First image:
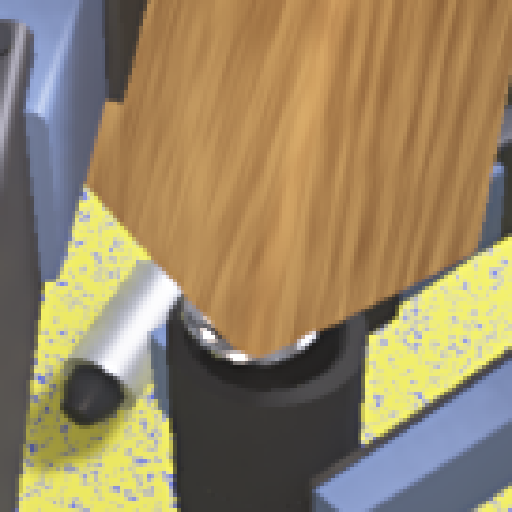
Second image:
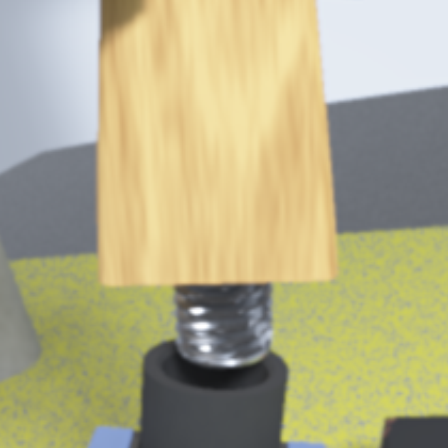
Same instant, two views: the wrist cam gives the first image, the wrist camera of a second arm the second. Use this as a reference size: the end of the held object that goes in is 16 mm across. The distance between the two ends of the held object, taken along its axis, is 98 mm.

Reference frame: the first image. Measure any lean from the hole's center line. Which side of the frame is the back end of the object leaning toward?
Right
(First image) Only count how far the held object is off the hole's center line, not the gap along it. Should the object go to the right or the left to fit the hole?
It should go to the right.
